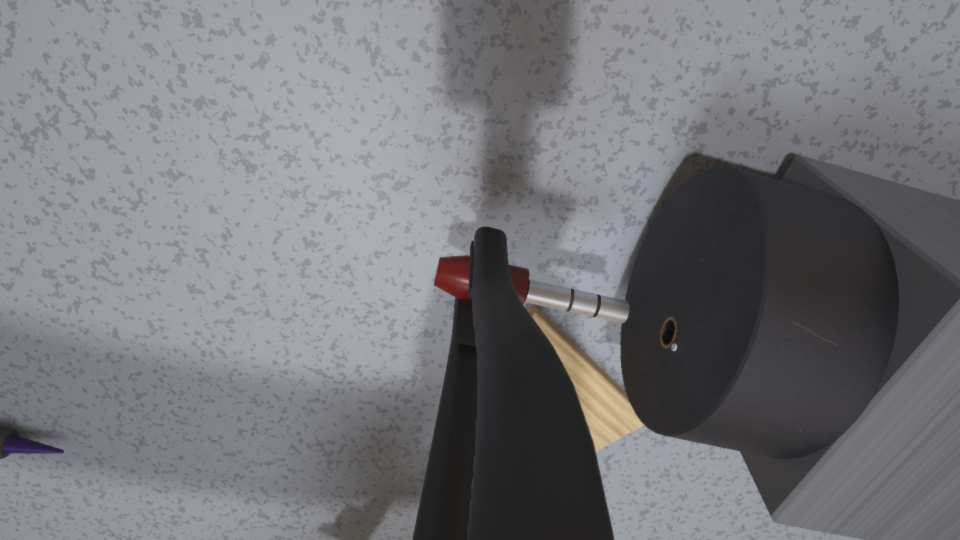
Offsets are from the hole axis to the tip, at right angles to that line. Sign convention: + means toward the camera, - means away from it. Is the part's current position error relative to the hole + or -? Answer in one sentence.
The error is -.
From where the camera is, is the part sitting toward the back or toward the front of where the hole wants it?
back
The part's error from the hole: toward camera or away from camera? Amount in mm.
Away from camera, 2.7 mm.
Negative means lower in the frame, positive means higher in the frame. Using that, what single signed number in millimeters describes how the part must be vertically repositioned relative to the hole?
-2.8 mm
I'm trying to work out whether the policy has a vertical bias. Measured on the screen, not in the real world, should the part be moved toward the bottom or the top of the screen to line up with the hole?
Bottom
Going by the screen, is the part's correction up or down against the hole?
The correction is down on the screen.
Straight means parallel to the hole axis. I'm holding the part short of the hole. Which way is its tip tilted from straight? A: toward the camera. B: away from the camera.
A
